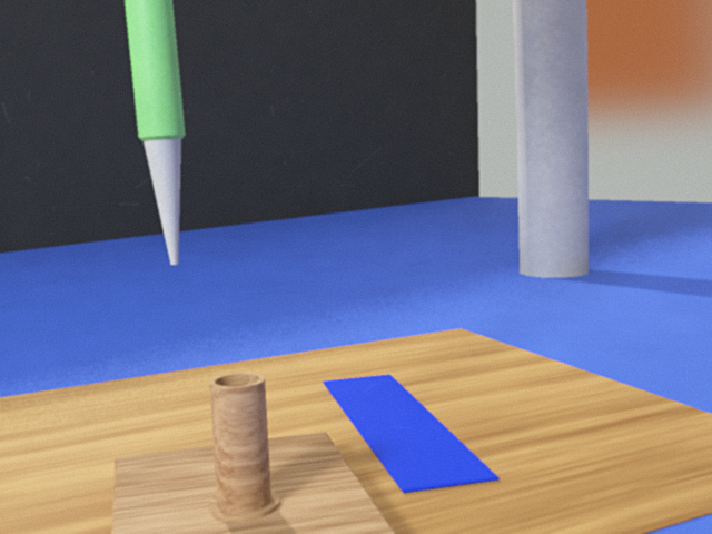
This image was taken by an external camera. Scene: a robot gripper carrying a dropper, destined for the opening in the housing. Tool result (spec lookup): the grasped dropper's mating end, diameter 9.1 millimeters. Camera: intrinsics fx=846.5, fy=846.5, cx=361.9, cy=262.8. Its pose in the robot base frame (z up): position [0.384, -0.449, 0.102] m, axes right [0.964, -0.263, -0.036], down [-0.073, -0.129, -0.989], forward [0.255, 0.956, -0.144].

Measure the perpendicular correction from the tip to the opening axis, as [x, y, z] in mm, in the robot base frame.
[12.9, -10.3, 0.0]

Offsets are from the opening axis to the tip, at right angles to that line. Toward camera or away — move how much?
9.4 mm toward the camera.

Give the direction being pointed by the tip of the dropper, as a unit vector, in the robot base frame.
[0.03, -0.03, -1.00]

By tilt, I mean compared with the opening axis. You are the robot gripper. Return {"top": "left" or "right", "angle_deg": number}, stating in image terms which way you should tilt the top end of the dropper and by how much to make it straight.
{"top": "right", "angle_deg": 2}

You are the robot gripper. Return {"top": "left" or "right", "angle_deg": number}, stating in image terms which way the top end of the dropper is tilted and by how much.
{"top": "left", "angle_deg": 2}

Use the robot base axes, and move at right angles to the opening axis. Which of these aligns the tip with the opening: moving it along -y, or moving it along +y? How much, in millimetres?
-y, 10.3 mm

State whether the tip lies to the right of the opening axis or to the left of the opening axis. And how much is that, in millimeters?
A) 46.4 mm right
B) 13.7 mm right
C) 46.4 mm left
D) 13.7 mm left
D

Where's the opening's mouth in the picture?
(237, 380)

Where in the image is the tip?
(174, 264)

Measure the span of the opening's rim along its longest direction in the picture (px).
45 px

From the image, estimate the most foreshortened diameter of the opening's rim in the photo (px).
12 px

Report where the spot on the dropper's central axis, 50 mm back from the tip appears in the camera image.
(154, 63)

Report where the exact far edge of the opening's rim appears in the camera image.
(236, 374)

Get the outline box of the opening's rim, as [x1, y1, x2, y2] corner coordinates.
[214, 373, 259, 386]

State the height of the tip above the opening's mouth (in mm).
29.0 mm

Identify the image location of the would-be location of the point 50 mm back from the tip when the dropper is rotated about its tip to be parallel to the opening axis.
(160, 62)

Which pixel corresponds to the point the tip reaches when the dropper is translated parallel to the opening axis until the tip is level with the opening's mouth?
(182, 375)
